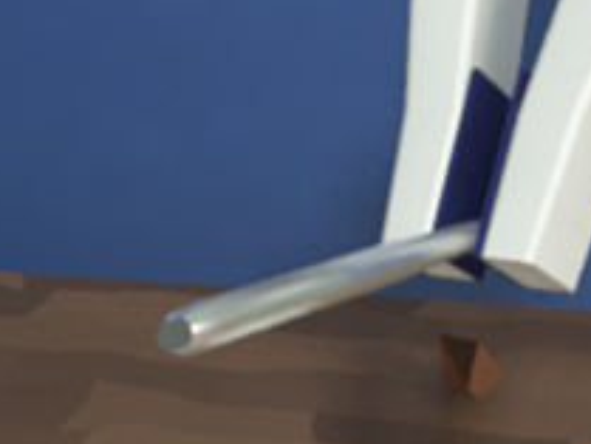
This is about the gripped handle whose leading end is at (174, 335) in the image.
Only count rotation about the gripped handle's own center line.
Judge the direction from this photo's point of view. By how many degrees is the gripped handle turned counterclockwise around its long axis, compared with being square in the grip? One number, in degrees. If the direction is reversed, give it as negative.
27
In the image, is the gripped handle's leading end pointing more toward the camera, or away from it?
Toward
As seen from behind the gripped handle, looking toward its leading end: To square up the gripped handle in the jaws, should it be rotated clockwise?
No
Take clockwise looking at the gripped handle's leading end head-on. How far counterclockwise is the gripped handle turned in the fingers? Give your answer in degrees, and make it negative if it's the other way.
27
